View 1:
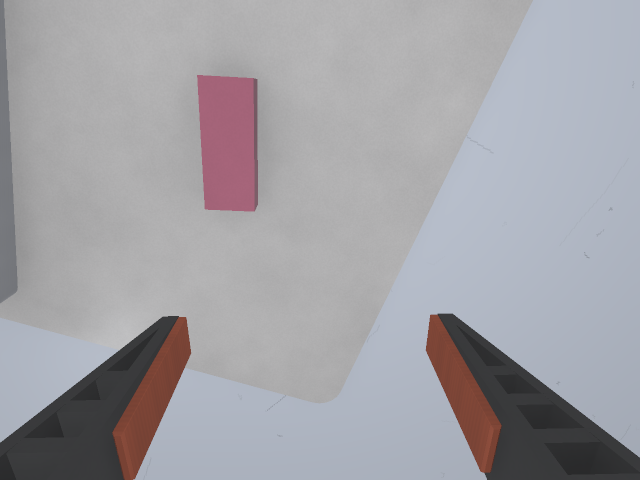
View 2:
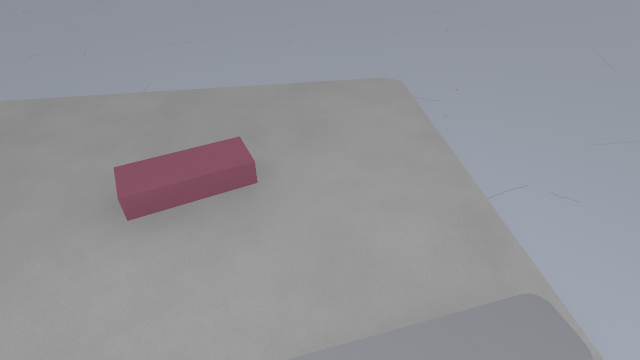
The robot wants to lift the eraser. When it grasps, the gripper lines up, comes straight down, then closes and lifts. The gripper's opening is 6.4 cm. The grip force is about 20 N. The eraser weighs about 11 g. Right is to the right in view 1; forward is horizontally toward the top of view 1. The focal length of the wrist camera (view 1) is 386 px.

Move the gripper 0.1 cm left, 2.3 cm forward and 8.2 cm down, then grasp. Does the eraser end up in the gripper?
No.

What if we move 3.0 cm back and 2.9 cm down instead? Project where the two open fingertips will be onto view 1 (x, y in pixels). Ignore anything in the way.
(222, 358) and (397, 356)

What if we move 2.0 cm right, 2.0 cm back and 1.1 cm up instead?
(265, 423) and (508, 419)

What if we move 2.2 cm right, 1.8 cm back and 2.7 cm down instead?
(282, 332) and (462, 330)

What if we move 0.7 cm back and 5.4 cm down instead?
(230, 271) and (387, 270)
